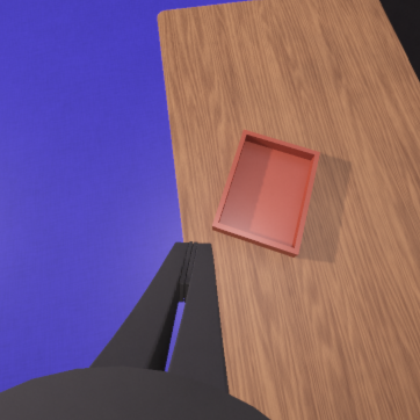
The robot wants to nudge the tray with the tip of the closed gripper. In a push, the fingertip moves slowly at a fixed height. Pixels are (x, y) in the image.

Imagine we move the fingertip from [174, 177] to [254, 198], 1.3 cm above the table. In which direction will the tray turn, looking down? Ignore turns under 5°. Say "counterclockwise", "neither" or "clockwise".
counterclockwise
